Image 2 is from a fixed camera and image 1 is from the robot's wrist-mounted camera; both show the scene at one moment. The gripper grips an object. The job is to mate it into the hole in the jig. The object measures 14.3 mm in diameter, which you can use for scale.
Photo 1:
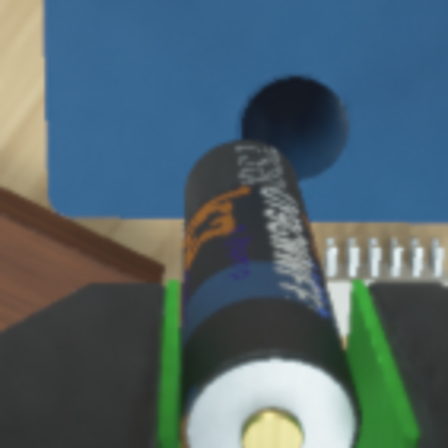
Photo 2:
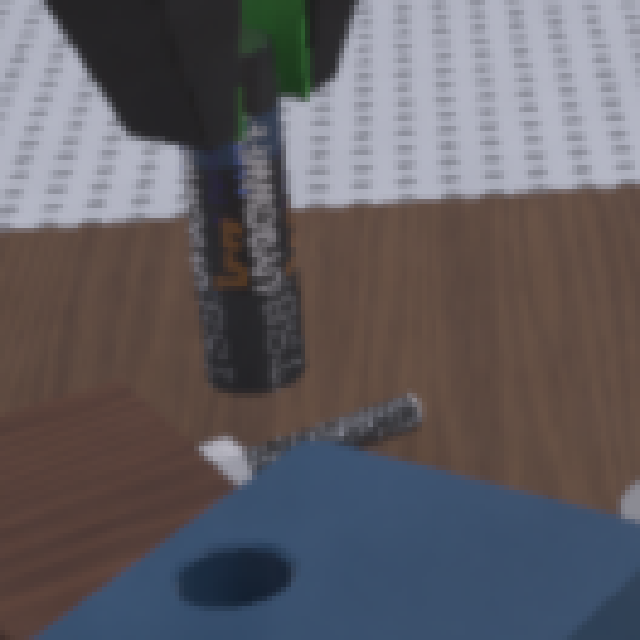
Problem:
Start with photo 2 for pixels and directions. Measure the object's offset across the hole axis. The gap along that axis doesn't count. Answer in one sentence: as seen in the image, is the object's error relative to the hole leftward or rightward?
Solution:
Its error is rightward.
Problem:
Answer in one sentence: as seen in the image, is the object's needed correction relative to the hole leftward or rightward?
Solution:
Its needed correction is leftward.
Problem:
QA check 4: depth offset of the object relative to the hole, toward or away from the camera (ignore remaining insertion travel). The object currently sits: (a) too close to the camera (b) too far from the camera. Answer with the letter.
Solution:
b
